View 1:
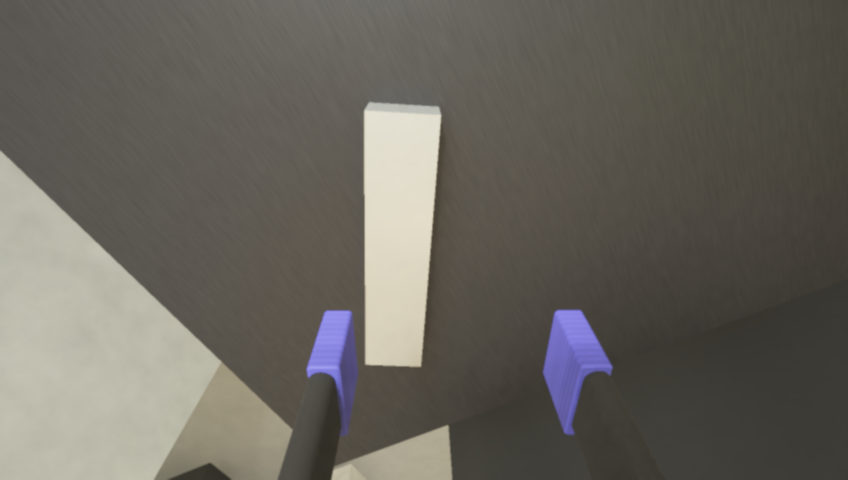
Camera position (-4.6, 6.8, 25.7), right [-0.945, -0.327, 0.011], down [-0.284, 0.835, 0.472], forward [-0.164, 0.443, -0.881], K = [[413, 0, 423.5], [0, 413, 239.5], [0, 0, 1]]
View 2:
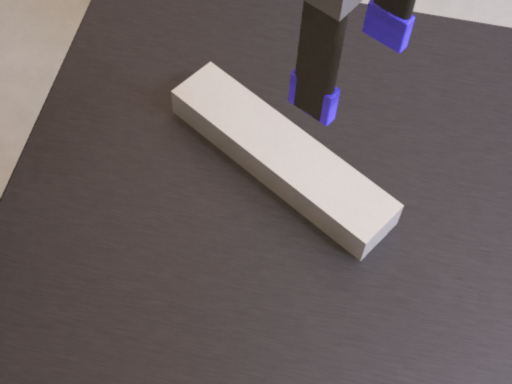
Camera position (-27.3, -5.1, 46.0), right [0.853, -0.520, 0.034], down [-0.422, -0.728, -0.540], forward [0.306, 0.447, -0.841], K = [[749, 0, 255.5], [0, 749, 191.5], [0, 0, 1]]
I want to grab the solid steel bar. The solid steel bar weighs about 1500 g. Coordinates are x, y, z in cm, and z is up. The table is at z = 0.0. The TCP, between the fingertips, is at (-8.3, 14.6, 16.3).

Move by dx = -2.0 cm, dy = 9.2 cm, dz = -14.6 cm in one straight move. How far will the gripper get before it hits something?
About 16.5 cm

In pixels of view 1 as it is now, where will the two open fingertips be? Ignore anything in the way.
(377, 301) and (457, 301)

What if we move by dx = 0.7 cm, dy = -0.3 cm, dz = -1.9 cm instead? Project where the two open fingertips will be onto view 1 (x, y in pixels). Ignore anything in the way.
(343, 294) and (516, 293)

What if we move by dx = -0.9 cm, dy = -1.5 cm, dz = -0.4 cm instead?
(400, 304) and (596, 304)
